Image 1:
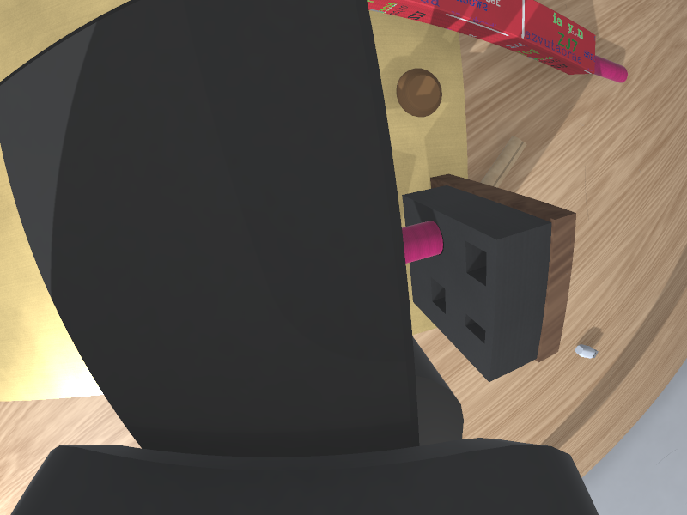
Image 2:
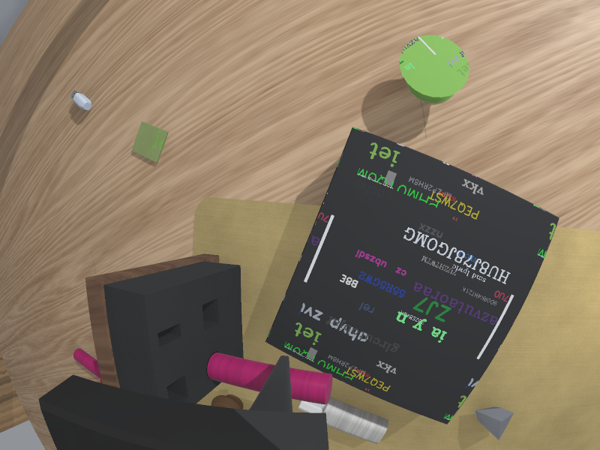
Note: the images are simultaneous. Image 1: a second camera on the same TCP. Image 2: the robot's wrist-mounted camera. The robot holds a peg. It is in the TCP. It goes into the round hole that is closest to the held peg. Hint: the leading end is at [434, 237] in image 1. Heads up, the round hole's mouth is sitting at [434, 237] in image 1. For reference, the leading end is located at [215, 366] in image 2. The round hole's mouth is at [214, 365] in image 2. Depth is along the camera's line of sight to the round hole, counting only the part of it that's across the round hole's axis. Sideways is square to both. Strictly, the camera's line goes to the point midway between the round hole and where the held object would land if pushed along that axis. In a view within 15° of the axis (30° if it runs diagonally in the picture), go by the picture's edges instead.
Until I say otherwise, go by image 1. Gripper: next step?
It's lined up and straight, so guide it straight in.
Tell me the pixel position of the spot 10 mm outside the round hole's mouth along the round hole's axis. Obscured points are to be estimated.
[413, 243]
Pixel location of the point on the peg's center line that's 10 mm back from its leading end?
[413, 243]
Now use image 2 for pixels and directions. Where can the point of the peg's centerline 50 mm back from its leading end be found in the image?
[309, 386]
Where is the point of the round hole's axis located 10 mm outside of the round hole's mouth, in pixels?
[231, 370]
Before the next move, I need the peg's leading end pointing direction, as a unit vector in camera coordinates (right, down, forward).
[-0.95, -0.02, 0.31]
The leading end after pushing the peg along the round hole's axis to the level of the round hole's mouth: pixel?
[214, 365]
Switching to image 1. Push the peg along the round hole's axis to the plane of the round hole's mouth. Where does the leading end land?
[434, 237]
